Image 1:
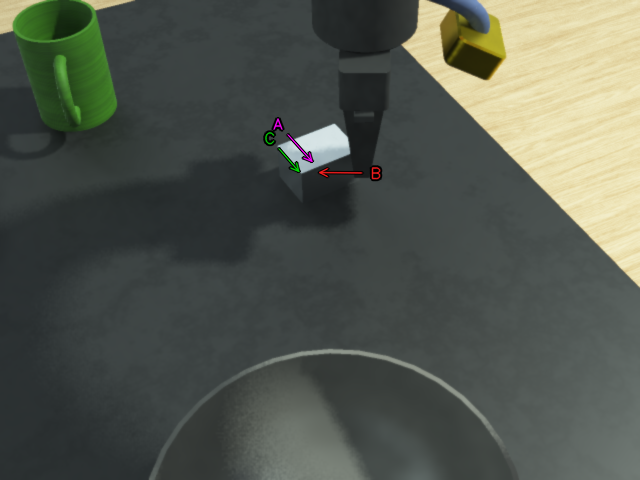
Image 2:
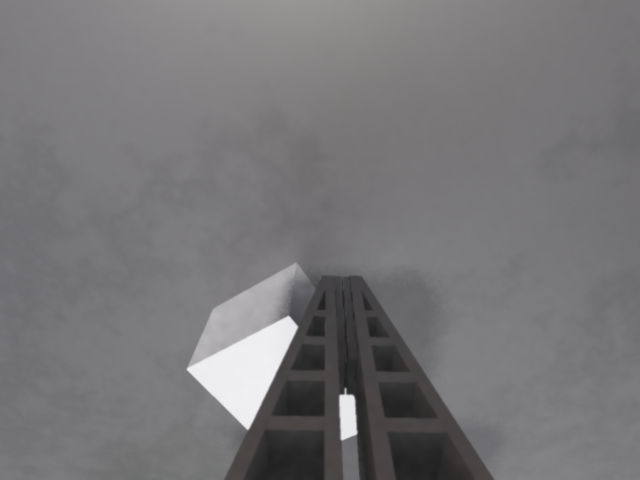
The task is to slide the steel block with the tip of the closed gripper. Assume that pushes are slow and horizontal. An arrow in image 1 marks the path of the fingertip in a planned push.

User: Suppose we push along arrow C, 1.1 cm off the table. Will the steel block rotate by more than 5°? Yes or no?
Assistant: Yes

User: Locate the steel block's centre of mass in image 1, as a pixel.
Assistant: (318, 163)
